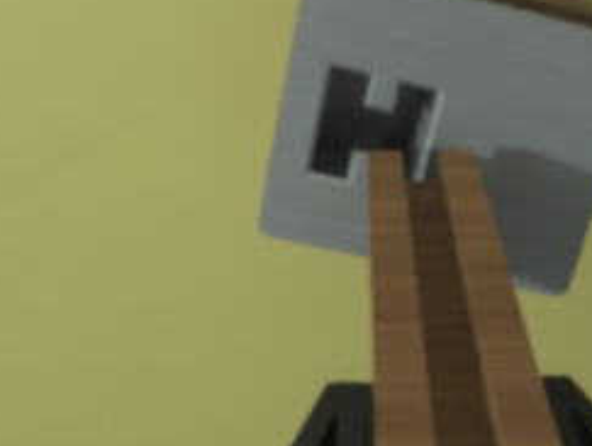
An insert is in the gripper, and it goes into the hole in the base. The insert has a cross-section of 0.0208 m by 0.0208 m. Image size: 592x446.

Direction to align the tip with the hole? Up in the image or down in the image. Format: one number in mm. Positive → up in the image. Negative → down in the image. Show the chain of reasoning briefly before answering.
Tip at (419, 197), hole at (373, 133)
Gap along the axis ≈ 8.8 mm
Pushed straight in, it lands at (416, 186)
Its miss has a component of 53.7 px down in the image
Scale that way ≈ 4.65 px/mm
Offset = 53.7 / 4.65 = 11.5 mm
=> 11.5
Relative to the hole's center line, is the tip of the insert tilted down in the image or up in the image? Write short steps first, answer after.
Tip at (419, 197)
50 mm back along its center line: (441, 352)
If it were straight, that would be at (442, 293)
The difference has a component of 61.8 px down in the image
At about 6.15 px/mm, that's 61.8 / 6.15 = 10.0 mm
Its tail end leans asin(10.0 / 50) = 12° that way, so its tip points up in the image
=> up
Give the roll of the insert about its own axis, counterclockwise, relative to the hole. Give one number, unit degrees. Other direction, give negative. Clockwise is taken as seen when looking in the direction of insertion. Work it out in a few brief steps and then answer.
Across its tip, its midline runs from (367, 197) to (470, 197)
Matched to the hole, that would run from (369, 187) to (468, 207)
So it's rolled about 13° counterclockwise
=> 13
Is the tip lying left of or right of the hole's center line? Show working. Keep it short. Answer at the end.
Tip at (419, 197), hole at (373, 133)
Gap along the axis ≈ 8.8 mm
Pushed straight in, it lands at (416, 186)
Its miss has a component of 42.2 px right
Scale that way ≈ 4.76 px/mm
Offset = 42.2 / 4.76 = 8.9 mm
=> right
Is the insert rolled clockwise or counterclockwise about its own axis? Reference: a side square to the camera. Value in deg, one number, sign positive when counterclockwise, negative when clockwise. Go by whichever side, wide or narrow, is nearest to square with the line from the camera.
-9
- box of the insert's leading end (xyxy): [367, 150, 473, 242]
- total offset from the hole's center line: 14.6 mm
